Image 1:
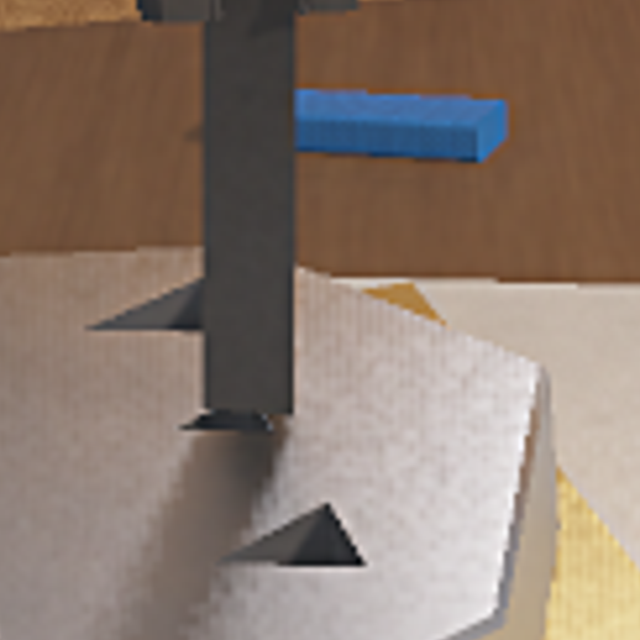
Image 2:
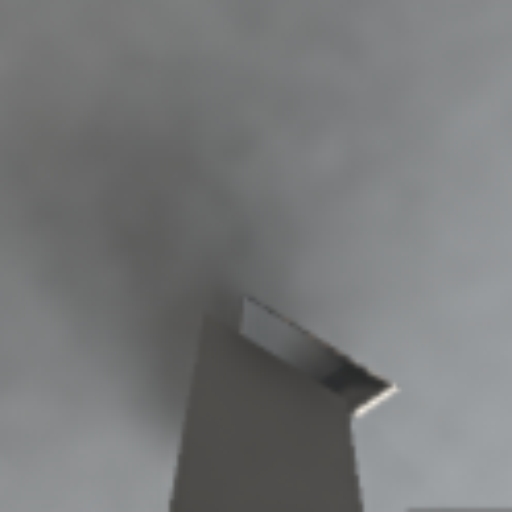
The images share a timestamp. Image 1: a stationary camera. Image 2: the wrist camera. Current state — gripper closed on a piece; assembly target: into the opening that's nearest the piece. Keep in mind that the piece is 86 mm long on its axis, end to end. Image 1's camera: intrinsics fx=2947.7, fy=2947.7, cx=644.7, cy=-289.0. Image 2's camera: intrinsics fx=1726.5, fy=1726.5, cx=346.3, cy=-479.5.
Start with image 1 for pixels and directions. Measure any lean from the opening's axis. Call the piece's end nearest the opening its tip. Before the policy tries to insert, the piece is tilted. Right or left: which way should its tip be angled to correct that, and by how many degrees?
Right, 5 degrees

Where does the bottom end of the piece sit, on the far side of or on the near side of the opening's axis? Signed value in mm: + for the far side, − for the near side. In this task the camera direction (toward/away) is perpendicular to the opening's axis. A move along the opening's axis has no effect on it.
1.2

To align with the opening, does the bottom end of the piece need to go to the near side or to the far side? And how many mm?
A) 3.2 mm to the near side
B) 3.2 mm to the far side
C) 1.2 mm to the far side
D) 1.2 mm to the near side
D

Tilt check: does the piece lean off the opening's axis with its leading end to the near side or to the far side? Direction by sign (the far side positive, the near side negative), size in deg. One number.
-1

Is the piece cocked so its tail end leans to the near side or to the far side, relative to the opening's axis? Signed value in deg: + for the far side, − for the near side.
1

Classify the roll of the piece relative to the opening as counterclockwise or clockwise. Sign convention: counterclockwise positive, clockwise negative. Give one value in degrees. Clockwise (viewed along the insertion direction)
0
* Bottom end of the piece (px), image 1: [256, 401]
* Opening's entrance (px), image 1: [232, 417]
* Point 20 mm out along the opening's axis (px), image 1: [222, 312]
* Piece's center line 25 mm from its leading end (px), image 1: [256, 268]
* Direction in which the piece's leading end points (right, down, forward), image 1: [-0.02, 0.99, 0.16]
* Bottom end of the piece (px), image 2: [250, 400]
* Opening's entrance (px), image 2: [293, 390]
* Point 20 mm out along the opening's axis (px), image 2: [314, 446]
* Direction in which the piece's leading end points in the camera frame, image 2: [-0.04, 0.22, 0.97]
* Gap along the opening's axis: 1.9 mm
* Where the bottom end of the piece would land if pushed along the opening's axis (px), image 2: [249, 395]
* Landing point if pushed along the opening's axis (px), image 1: [257, 411]
